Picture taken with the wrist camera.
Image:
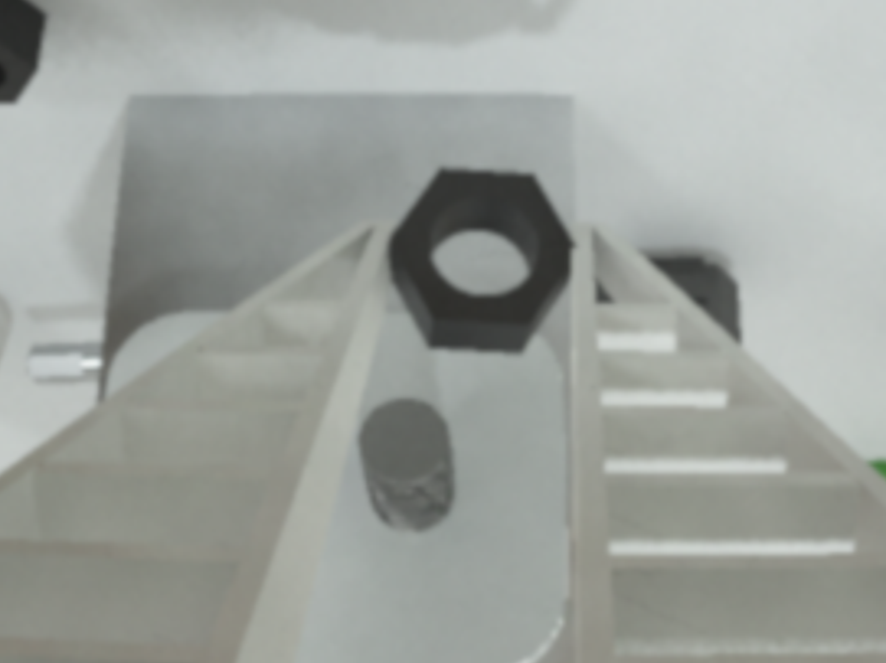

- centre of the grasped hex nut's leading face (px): x=477, y=278
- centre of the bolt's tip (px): x=404, y=440
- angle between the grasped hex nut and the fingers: 41.9 degrees
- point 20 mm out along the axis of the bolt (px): x=393, y=370
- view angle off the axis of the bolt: 19.2 degrees
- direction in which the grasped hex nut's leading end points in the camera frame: [-0.15, 0.36, 0.92]
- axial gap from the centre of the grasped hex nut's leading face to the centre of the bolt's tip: 11.3 mm
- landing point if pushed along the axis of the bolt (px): x=478, y=322
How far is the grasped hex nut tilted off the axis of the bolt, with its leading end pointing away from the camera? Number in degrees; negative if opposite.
+2.6
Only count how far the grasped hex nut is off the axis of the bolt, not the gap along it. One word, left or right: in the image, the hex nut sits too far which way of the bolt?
right
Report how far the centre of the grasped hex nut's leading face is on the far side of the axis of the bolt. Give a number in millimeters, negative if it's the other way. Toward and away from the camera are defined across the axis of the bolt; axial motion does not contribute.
+12.6
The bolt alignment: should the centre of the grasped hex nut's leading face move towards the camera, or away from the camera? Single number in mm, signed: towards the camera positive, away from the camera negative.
+12.6
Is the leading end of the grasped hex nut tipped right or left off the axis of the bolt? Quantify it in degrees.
left, 4.5 degrees
